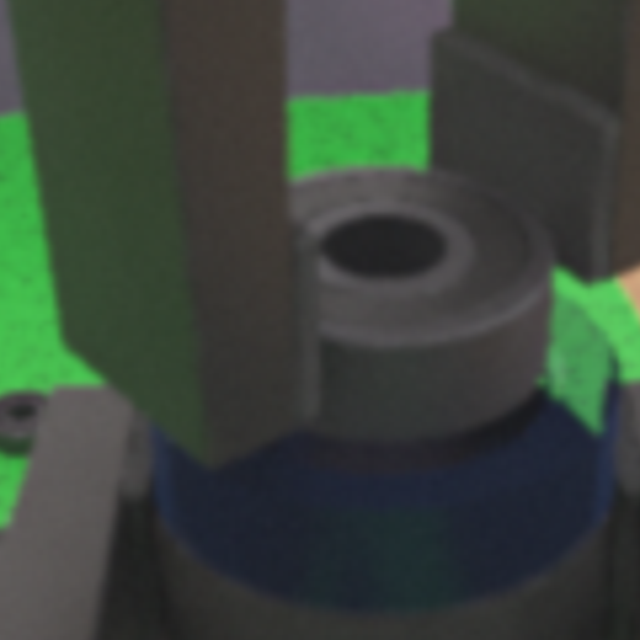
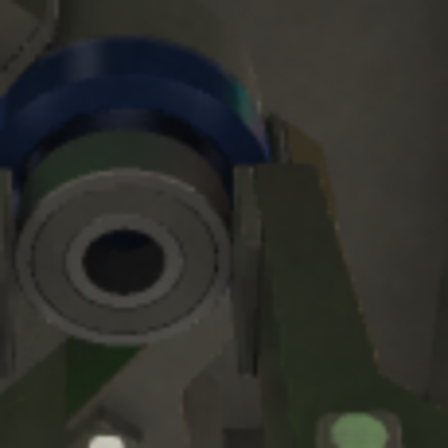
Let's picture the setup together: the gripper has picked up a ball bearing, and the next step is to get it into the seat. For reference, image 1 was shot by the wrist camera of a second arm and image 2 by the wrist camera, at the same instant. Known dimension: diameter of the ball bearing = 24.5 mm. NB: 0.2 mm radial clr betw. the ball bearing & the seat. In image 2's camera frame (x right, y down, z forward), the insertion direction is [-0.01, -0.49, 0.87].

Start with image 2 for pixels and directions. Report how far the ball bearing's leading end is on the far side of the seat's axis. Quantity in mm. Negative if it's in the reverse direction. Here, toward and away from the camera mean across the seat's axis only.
0.3

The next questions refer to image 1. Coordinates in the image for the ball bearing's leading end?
(383, 341)

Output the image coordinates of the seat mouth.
(383, 366)

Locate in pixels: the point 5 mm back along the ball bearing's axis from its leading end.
(383, 283)

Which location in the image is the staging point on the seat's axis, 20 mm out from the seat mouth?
(381, 123)

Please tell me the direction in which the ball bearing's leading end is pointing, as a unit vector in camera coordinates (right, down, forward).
[-0.02, 0.85, 0.53]

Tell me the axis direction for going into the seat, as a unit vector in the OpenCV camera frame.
[0.00, 0.86, 0.51]

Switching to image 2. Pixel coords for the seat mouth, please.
(125, 204)

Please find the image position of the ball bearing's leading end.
(123, 218)

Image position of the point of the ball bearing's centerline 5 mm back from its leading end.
(123, 245)

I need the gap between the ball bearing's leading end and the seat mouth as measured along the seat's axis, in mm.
2.4 mm

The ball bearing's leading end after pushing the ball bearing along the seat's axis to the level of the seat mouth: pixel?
(123, 206)

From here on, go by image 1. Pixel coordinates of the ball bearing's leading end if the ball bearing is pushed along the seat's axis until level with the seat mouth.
(383, 368)

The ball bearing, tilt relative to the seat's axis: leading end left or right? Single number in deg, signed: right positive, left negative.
-0.9

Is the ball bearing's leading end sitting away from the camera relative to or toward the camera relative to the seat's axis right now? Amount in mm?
toward, 0.4 mm
